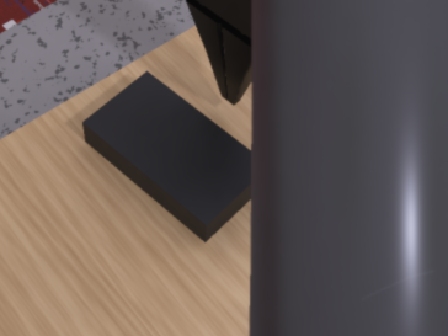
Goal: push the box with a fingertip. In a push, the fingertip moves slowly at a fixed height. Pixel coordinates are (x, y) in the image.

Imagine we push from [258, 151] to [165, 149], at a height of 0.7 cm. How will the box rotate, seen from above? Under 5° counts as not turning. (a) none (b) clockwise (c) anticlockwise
a
